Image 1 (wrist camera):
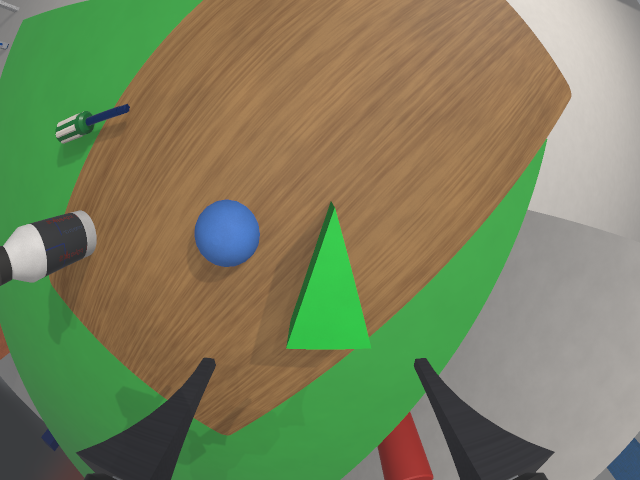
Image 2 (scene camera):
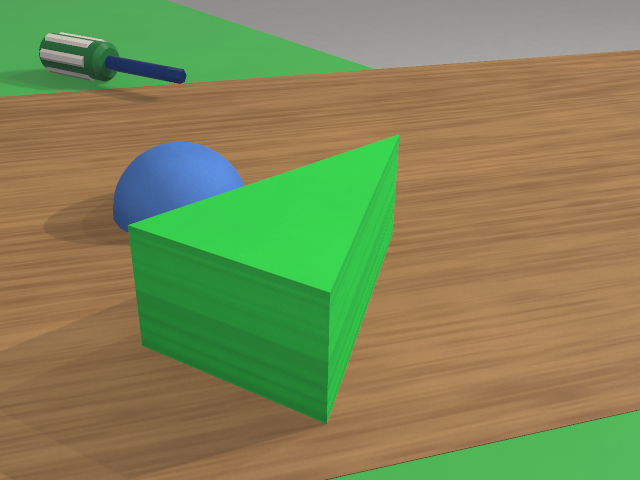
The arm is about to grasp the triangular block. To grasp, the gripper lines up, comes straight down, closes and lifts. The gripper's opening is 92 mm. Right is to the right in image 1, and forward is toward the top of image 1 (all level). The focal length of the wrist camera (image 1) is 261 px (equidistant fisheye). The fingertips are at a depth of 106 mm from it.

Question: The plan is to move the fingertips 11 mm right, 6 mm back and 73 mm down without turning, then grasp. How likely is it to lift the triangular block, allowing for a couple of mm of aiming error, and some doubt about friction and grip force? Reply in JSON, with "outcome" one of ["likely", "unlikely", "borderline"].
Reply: {"outcome": "borderline"}

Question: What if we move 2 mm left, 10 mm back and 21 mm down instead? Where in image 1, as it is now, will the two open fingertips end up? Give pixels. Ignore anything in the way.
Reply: (227, 351) and (396, 351)

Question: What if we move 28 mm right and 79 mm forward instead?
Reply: (259, 179) and (496, 190)

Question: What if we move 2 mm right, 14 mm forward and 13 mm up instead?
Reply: (202, 355) and (434, 355)

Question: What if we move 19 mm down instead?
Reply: (226, 339) and (403, 339)
